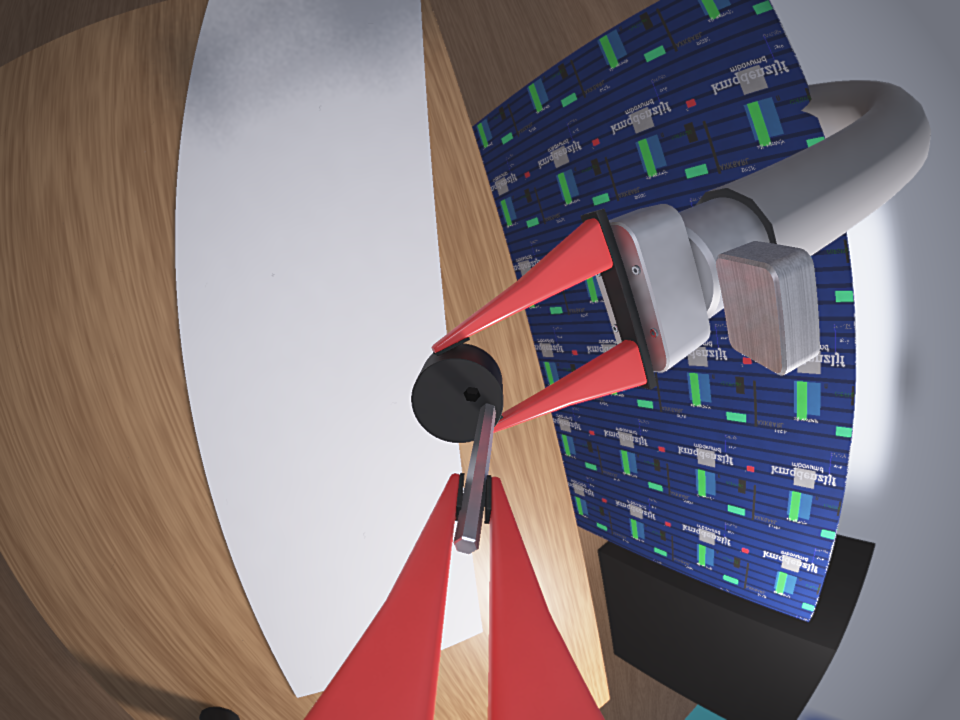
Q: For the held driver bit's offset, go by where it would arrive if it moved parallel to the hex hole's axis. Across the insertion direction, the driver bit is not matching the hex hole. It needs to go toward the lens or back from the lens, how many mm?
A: Toward the lens, 6.0 mm.

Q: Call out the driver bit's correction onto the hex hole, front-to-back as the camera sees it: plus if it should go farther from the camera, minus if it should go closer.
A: -6.0 mm

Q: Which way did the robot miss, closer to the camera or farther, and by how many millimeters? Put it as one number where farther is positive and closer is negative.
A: +6.0 mm

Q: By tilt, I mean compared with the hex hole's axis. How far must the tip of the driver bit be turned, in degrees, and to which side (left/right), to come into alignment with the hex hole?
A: 3 degrees, left

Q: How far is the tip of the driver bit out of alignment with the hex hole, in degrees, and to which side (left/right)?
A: 3 degrees, right

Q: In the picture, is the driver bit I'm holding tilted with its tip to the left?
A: No

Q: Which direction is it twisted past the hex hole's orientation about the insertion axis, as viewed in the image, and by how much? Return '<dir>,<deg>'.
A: clockwise,8

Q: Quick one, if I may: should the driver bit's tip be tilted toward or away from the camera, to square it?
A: Away

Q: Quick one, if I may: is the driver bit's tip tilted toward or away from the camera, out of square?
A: Toward

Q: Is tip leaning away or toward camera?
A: toward

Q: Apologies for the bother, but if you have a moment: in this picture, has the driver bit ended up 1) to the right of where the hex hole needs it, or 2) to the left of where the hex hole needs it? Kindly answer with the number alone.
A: 1
